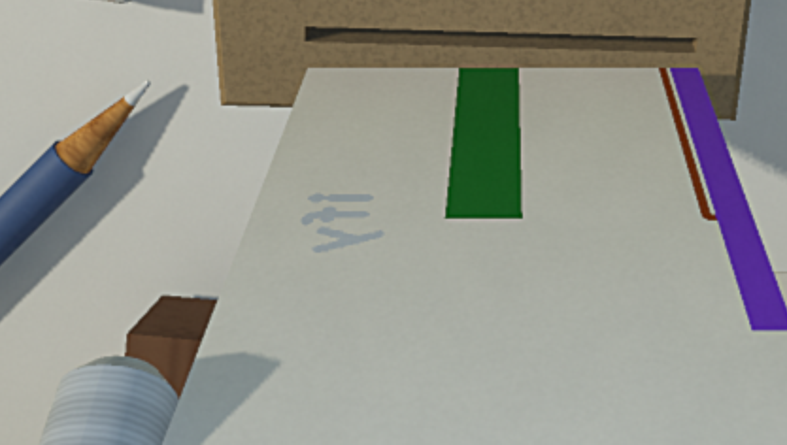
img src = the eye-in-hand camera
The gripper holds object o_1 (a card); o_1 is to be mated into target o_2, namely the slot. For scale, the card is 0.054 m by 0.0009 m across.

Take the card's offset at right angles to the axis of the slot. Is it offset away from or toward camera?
Away

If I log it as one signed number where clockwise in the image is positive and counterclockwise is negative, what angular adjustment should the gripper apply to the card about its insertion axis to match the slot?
1.9°

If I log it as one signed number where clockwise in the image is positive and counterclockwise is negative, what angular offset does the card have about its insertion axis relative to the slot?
-1.9°

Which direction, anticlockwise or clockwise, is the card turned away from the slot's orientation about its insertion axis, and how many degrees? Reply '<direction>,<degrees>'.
anticlockwise,1.9
